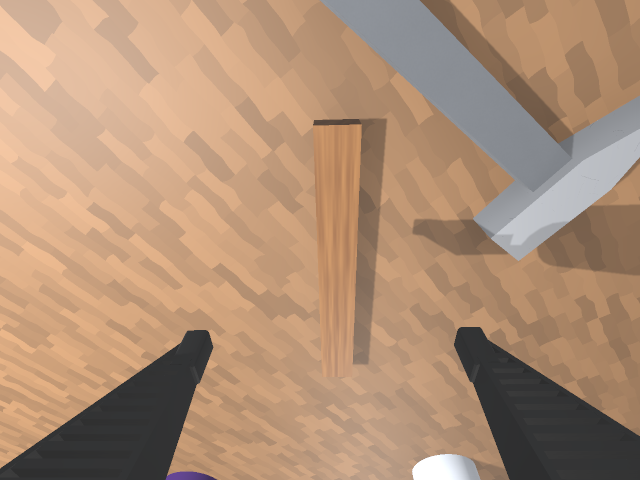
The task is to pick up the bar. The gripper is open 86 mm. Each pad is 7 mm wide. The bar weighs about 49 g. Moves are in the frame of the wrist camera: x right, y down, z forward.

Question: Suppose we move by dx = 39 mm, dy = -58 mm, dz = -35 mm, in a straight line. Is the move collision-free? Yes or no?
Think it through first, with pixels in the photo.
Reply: Path of the gripper's tip: [332, 337] to [498, 141]
Height above the table: 107 mm to 107 mm
Nothing is in the way.
Answer: Yes

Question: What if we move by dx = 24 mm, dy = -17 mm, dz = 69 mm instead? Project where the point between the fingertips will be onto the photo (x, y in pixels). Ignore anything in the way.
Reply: [370, 269]
